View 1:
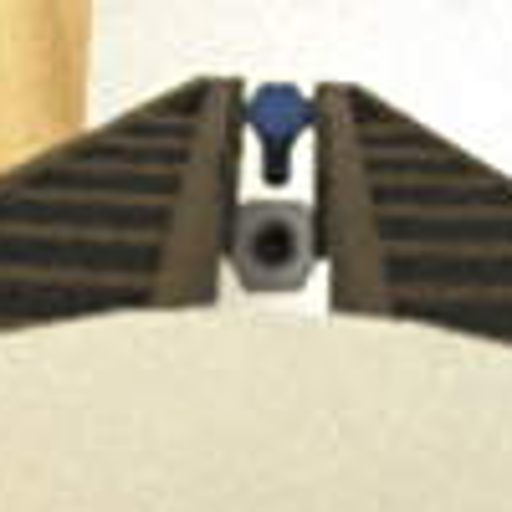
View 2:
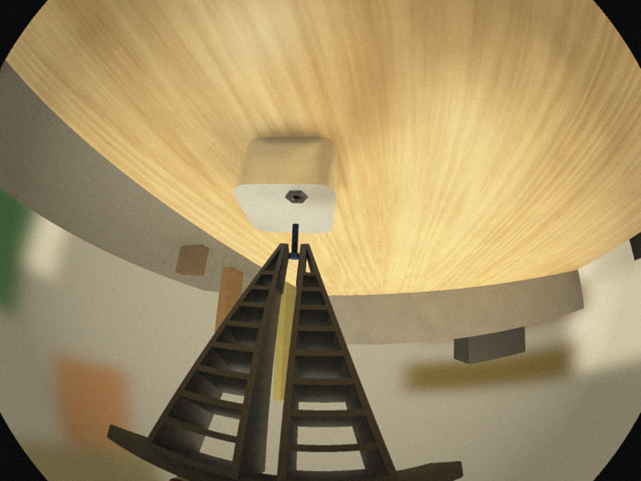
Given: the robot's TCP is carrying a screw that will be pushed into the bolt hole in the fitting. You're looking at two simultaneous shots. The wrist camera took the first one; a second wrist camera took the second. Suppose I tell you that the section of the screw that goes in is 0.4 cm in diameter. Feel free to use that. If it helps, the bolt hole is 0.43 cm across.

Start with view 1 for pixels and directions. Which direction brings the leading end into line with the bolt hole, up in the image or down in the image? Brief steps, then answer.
Leading end at (276, 174), bolt hole at (274, 243)
Gap along the axis ≈ 13.8 mm
Pushed straight in, it lands at (271, 197)
Its miss has a component of 45.8 px up in the image
Scale that way ≈ 8.44 px/mm
Offset = 45.8 / 8.44 = 5.4 mm
Answer: Down

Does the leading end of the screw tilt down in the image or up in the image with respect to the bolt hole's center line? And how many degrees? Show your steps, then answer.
Leading end at (276, 174)
10 mm back along its center line: (277, 142)
If it were straight, that would be at (279, 155)
The difference has a component of 13.3 px up in the image
At about 9.42 px/mm, that's 13.3 / 9.42 = 1.4 mm
Its tail end leans asin(1.4 / 10) = 8° that way, so its leading end points down in the image
Answer: Down, 8 degrees
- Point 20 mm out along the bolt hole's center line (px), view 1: (281, 213)
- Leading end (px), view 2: (295, 224)
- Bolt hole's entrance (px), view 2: (296, 198)
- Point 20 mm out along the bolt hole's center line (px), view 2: (292, 230)
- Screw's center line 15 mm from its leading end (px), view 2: (294, 250)
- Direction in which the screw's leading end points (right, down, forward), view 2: [0.01, -0.97, 0.25]
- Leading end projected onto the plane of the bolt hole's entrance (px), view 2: (297, 203)
